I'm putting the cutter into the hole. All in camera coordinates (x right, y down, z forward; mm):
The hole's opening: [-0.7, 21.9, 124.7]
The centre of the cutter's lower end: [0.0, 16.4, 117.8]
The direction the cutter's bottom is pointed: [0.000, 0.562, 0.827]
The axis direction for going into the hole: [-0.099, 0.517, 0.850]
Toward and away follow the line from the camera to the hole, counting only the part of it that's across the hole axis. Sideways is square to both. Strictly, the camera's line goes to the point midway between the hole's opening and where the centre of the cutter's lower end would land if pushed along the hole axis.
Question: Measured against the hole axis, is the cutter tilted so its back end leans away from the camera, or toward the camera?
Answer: Away
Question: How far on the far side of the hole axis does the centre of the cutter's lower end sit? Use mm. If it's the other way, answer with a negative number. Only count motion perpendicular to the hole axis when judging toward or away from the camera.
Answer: 1.0
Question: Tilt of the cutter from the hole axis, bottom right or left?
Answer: Right
